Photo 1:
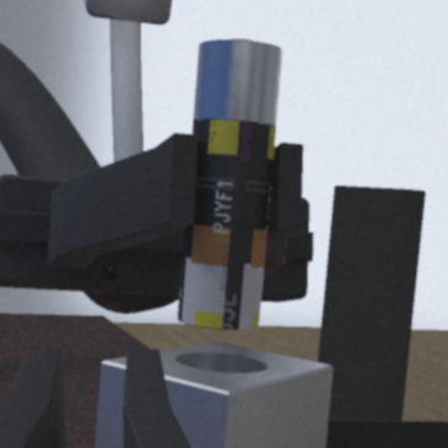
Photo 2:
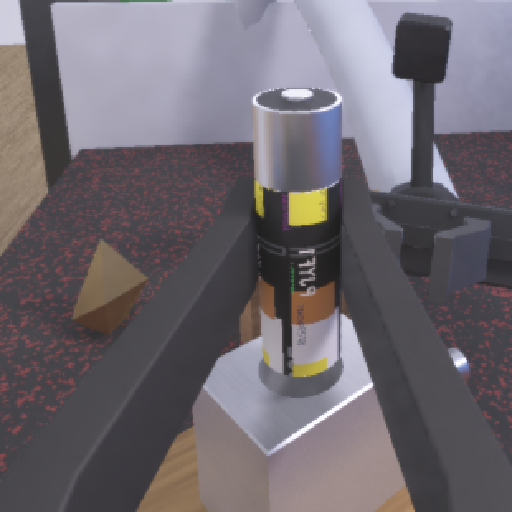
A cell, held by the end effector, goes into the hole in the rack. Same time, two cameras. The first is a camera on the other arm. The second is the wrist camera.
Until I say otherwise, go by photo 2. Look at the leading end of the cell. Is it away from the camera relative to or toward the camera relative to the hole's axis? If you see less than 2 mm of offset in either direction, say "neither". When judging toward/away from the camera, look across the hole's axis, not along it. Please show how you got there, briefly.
Photo 2: tip at (301, 349), hole at (300, 366)
Photo 1: tip at (217, 323), hole at (221, 362)
Let g be the gap along the axis, d the offset away from photo 2's camera, and s the offset to the right in photo 2
s ≈ 0.3 mm
In photo 2 it looks 4.2 mm out along the axis: 0.77 g + 0.64 d = 4.2
In photo 1 it looks 9.8 mm out along the axis: 0.98 g - 0.19 d - 0.07 s = 9.8
Solving: g = 9.2 mm, d = -4.5 mm
Answer: Toward
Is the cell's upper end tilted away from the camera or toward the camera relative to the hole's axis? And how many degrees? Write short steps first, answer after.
If it were straight, the cell would be seen about 52° from end-on
It's seen about 51° from end-on
Its upper end leans 52 - 51 = 1° toward the camera, so its tip points away from the camera
Answer: 1° toward
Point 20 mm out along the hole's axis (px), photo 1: (228, 283)
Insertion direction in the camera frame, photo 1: [-0.08, 0.99, 0.09]
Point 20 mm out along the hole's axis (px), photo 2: (299, 305)
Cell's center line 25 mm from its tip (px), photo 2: (300, 267)
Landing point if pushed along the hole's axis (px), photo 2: (302, 378)
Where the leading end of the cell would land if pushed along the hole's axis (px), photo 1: (214, 358)
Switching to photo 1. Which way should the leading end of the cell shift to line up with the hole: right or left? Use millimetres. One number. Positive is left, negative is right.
-1.8
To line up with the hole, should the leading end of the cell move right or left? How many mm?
1.8 mm right
